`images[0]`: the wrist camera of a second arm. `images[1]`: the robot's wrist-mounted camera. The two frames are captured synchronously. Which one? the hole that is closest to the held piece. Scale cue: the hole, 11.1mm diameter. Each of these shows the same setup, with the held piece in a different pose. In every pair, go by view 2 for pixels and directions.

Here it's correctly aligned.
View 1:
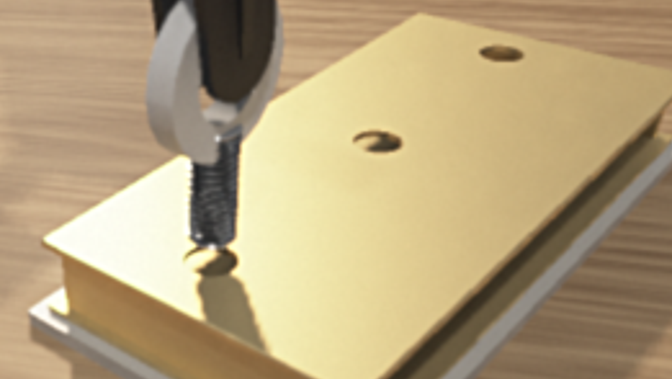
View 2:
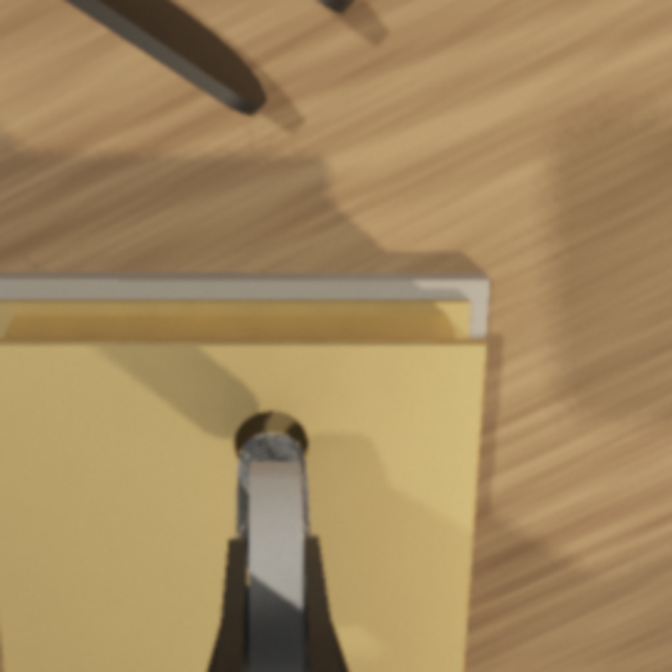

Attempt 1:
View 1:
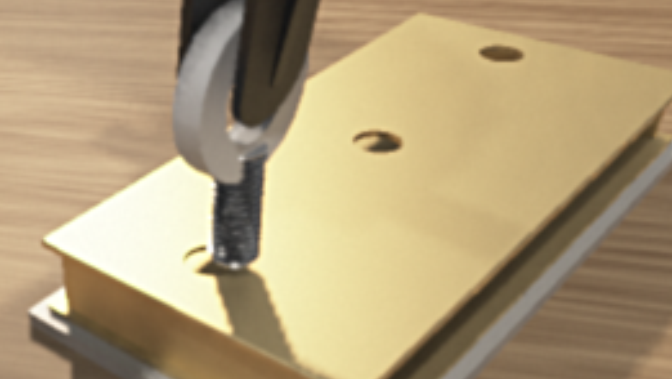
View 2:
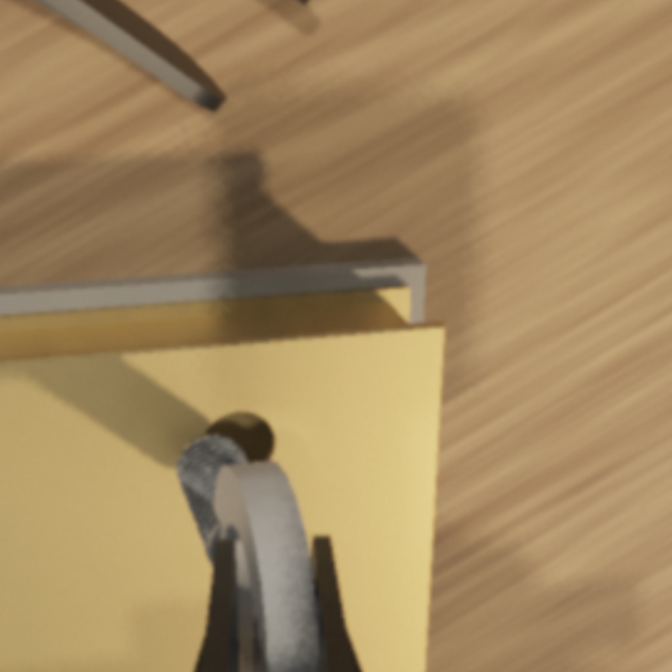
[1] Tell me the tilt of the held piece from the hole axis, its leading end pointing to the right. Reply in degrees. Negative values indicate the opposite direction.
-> 0
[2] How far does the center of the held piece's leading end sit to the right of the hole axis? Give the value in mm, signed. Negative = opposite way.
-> -4.8
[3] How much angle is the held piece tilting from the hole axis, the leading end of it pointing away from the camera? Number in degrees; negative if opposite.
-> 0
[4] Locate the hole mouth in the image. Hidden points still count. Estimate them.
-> [238, 445]
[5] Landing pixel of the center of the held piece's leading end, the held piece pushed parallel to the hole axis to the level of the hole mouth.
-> [206, 456]
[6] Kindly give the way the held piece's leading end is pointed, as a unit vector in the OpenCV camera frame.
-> [-0.30, -0.41, 0.86]

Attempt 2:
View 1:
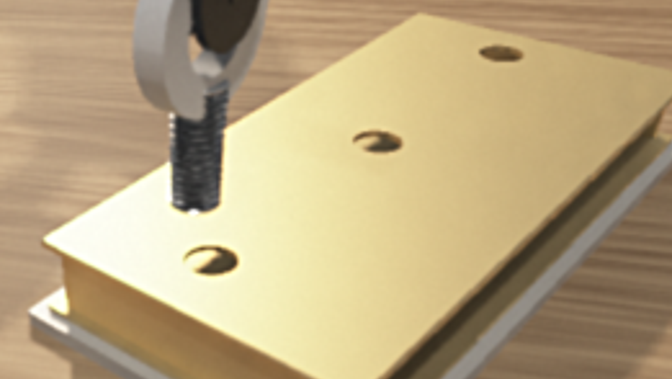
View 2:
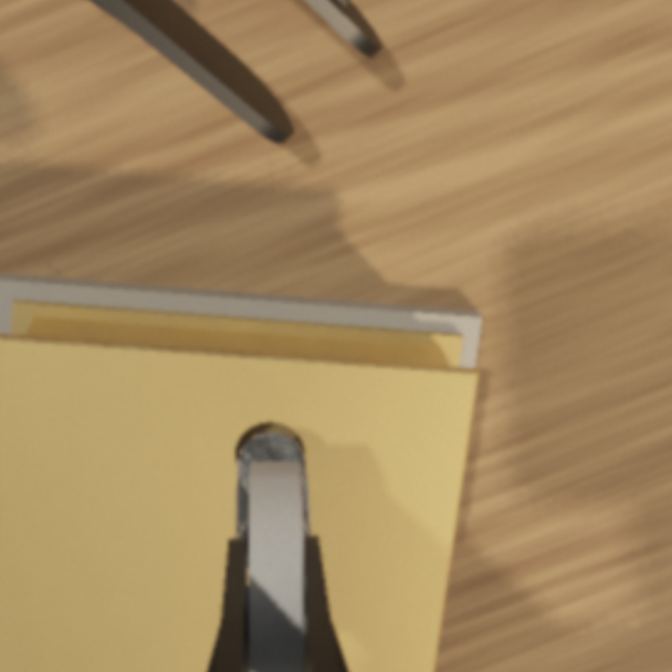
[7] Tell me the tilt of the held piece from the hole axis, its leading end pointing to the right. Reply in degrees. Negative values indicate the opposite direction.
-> 0
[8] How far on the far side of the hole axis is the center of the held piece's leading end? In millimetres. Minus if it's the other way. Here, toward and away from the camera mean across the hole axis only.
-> -6.2
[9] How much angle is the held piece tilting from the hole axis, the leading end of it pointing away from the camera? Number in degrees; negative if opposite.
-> -2
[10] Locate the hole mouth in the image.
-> [269, 454]
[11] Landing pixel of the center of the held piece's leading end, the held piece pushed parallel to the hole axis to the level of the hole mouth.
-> [269, 417]
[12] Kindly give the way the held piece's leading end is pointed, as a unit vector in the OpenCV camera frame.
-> [-0.09, -0.42, 0.90]

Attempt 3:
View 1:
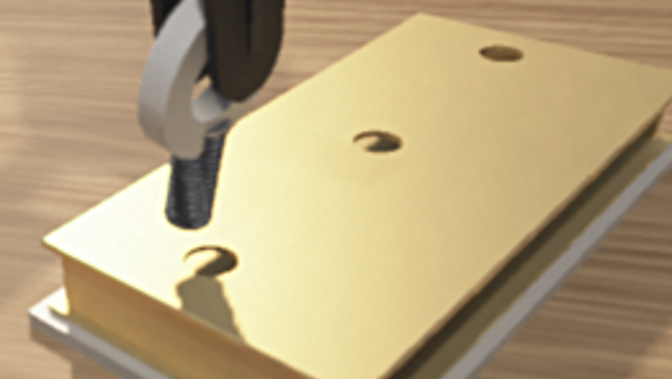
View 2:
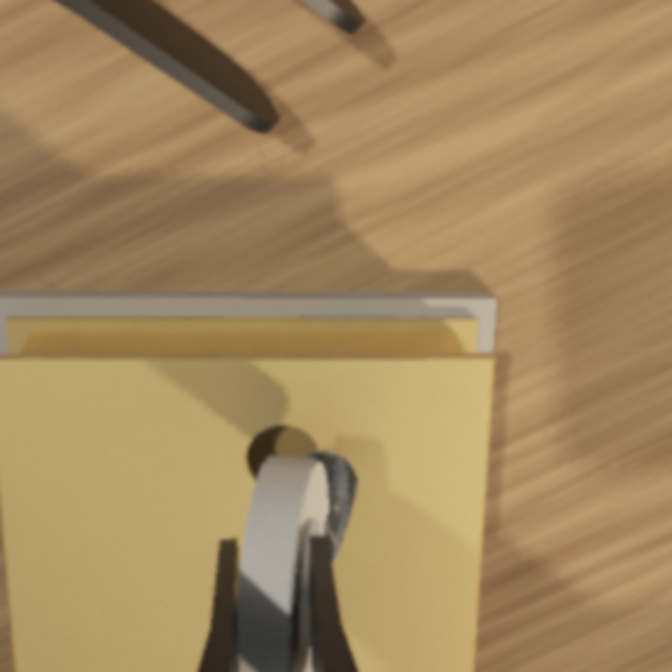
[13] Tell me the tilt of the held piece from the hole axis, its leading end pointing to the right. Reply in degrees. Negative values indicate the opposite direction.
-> 11
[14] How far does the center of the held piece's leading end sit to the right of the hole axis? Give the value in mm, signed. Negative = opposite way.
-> 6.0
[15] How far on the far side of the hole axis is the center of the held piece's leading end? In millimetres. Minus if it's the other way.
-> 0.4
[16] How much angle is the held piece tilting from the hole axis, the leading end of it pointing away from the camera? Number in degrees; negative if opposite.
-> 5
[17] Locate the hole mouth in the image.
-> [282, 458]
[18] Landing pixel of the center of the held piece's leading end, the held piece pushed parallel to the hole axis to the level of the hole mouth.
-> [323, 458]
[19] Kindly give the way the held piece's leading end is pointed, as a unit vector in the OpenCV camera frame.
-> [0.10, -0.32, 0.94]
